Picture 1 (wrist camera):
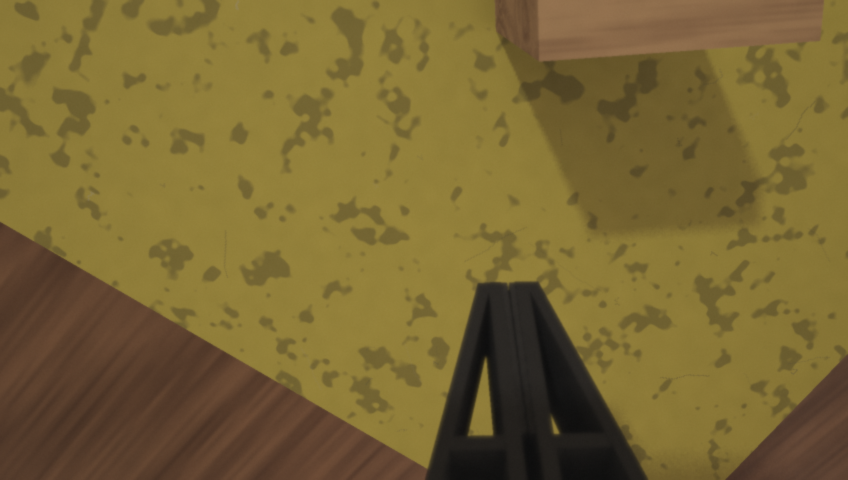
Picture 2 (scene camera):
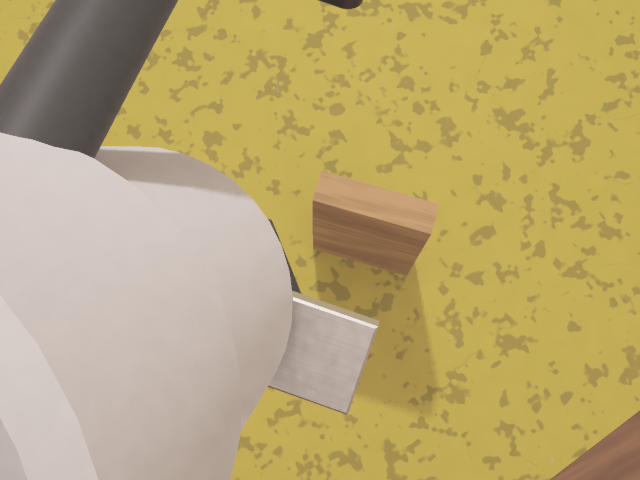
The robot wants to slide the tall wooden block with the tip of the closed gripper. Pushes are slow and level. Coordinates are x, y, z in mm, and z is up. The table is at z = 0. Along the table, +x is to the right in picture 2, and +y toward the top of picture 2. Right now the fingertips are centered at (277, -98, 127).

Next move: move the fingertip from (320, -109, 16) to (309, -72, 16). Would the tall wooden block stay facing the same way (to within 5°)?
No
